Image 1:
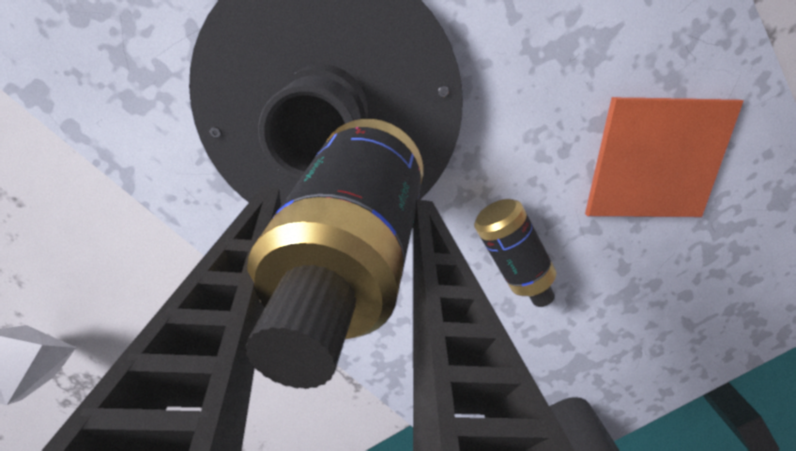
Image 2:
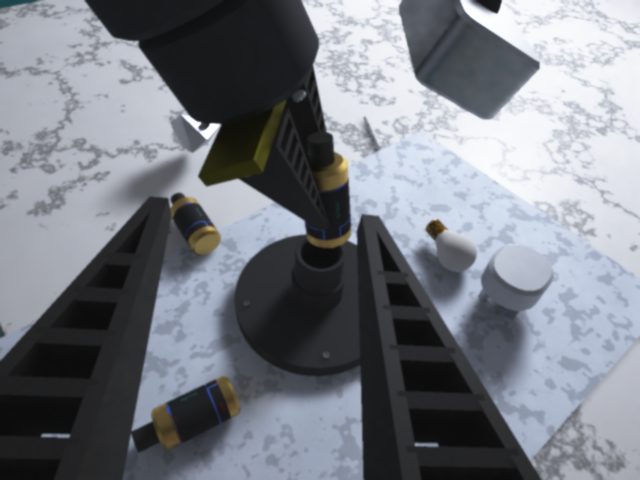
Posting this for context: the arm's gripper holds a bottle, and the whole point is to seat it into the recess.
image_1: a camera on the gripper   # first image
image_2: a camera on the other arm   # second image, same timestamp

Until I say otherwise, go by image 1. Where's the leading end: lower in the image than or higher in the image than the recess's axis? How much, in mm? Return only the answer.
Higher, 2.8 mm
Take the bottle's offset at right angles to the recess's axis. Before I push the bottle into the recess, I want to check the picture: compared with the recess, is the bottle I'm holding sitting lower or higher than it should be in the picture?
higher
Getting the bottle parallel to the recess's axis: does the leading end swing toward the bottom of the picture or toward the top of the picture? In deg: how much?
Down, 8°
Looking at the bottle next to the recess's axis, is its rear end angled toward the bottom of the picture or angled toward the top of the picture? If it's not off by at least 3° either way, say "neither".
Down
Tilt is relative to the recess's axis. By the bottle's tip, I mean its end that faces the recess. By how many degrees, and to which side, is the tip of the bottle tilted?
10° to the right
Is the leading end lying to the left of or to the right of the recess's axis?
Right
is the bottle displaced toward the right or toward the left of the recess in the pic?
toward the right
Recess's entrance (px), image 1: x=307, y=136
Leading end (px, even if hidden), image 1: x=373, y=164
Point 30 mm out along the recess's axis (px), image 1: x=289, y=165
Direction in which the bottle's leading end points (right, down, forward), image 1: [0.14, -0.55, 0.82]
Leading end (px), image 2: x=329, y=236
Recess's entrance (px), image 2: x=320, y=251
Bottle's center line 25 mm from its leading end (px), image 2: x=325, y=196
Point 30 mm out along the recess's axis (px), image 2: x=323, y=218
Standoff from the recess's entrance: 39.2 mm
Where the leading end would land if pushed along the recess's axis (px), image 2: x=324, y=280
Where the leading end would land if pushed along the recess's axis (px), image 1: x=375, y=126
